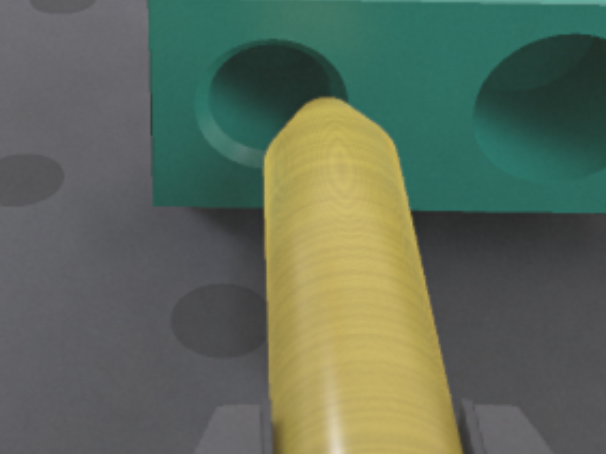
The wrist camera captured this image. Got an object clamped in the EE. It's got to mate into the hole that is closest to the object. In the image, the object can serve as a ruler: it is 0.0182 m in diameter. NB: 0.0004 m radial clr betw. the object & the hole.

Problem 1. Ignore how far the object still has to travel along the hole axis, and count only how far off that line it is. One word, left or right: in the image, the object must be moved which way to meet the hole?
left
